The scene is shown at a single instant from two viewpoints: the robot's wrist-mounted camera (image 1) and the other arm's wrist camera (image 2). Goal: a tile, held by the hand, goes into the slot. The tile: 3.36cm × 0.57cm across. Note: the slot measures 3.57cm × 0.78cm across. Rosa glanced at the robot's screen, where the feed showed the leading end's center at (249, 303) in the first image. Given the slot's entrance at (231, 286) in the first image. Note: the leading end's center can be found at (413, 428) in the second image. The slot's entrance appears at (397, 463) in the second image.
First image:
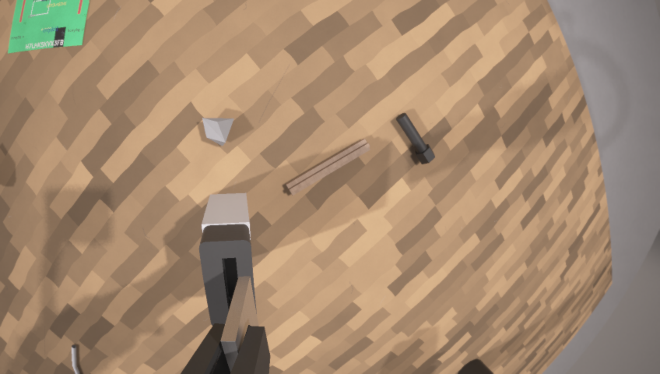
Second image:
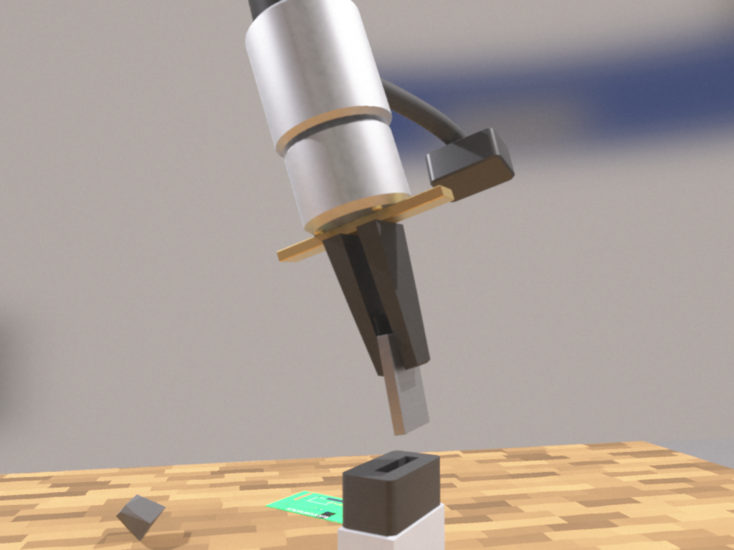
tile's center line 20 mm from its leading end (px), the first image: (244, 328)
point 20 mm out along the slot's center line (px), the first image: (232, 306)
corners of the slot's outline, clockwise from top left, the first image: (221, 258), (235, 257), (241, 311), (228, 311)
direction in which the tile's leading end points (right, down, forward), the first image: [-0.10, -0.27, 0.96]
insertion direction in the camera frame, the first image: [-0.28, -0.24, 0.93]
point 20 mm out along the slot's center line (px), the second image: (397, 423)
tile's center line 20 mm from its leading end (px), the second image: (405, 388)
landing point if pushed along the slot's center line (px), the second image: (413, 466)
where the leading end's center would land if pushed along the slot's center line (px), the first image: (247, 285)

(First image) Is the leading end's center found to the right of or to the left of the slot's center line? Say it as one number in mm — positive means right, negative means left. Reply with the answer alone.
8.8

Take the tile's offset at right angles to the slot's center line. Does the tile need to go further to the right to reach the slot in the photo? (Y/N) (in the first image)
N

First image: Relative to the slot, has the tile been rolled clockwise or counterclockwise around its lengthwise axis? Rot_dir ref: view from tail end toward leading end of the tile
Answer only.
counterclockwise

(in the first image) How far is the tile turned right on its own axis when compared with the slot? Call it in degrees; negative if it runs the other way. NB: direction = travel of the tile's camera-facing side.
-4

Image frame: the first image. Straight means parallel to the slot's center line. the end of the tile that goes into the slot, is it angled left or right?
right

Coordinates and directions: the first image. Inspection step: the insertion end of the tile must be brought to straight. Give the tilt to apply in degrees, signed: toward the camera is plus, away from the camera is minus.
-2°

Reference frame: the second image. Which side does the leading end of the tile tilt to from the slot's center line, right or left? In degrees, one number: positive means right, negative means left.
10

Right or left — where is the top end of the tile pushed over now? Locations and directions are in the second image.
It is pushed over to the left.
